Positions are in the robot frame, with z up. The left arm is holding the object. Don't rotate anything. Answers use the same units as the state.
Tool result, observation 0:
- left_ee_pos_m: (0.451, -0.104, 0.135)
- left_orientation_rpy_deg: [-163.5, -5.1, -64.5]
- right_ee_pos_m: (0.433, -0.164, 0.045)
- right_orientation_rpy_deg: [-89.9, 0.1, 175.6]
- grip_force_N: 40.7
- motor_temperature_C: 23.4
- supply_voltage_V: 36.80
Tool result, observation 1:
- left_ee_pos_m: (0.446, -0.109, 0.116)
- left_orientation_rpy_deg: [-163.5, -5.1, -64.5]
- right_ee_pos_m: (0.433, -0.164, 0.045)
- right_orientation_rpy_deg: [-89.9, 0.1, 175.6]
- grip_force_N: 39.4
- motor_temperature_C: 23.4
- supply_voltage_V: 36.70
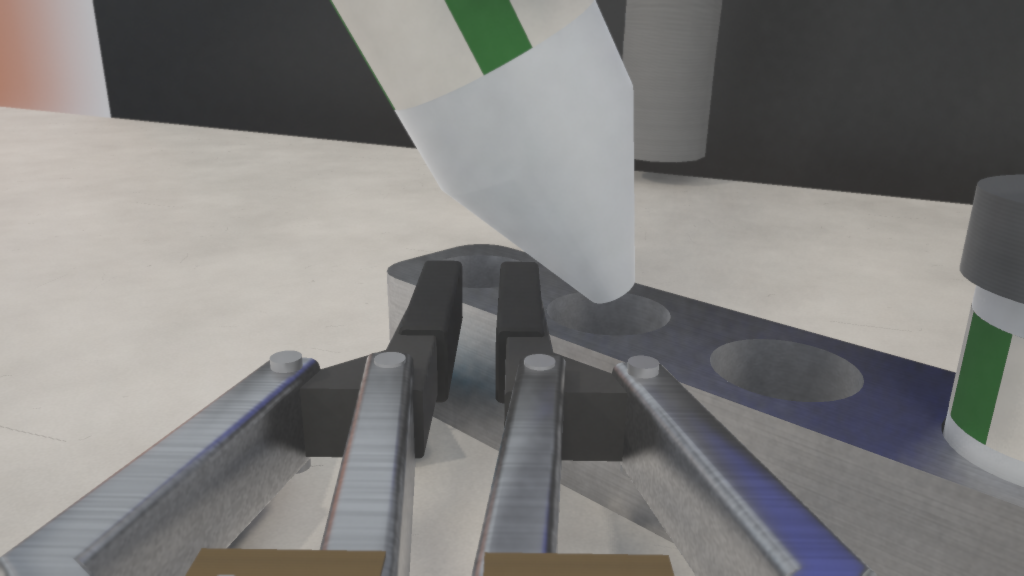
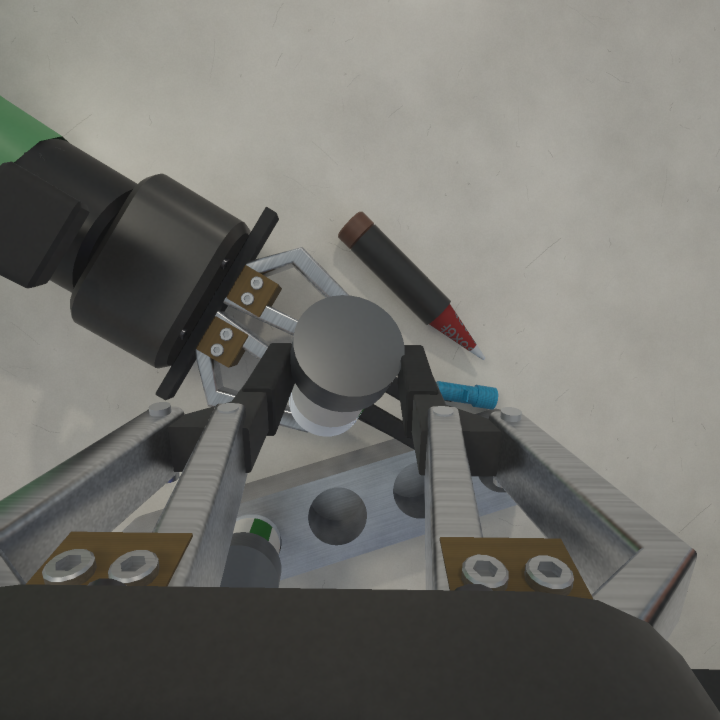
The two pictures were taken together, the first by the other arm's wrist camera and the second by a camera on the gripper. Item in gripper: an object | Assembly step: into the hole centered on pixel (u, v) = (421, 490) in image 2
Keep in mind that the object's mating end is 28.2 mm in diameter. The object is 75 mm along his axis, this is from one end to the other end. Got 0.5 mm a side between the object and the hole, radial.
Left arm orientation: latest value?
[-163.5, -5.1, -64.5]
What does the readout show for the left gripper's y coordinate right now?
-0.109
